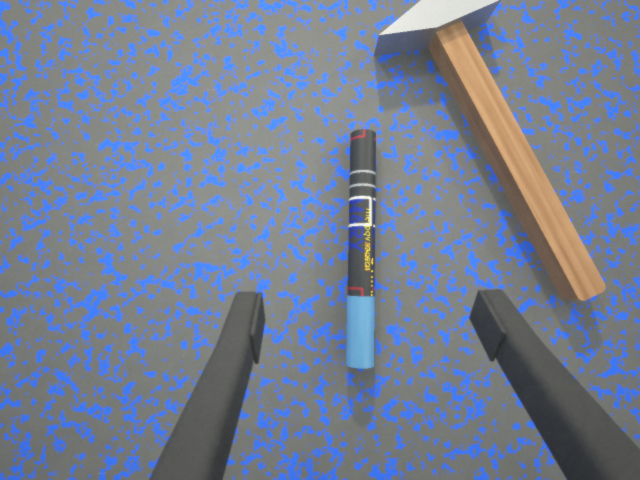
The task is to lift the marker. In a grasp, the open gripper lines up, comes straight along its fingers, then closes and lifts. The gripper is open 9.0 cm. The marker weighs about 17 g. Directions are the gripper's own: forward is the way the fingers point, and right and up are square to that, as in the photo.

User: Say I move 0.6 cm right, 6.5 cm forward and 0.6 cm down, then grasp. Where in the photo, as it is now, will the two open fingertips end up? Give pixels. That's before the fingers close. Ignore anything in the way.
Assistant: (288, 234) and (440, 233)

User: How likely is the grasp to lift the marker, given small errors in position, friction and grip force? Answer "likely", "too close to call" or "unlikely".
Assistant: too close to call
